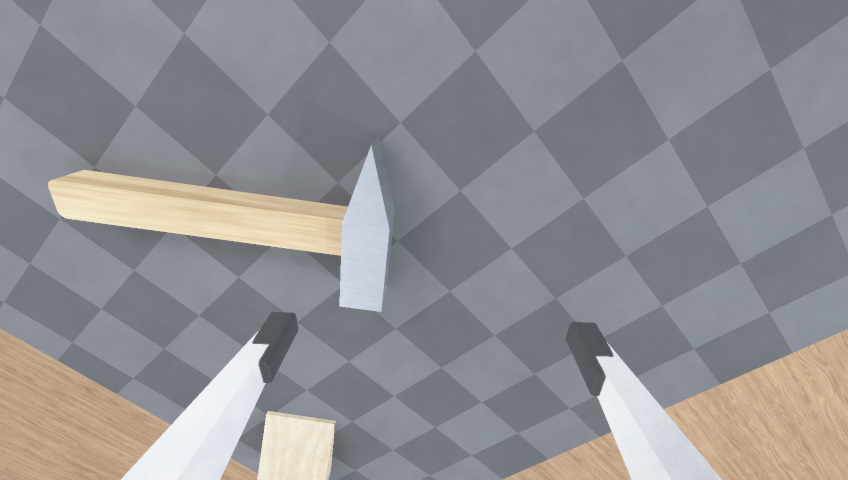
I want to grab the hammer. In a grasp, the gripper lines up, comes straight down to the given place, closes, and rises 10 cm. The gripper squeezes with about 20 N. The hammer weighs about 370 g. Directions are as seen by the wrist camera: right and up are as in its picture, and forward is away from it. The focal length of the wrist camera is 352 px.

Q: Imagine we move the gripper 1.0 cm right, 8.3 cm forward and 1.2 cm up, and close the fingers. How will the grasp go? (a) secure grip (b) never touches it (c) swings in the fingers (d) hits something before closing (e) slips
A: d

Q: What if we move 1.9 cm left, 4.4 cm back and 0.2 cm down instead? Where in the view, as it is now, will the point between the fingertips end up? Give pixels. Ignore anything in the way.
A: (342, 388)

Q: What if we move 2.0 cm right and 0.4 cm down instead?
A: (492, 337)

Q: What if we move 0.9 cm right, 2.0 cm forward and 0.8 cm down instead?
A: (454, 334)

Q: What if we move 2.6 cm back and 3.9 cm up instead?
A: (433, 195)
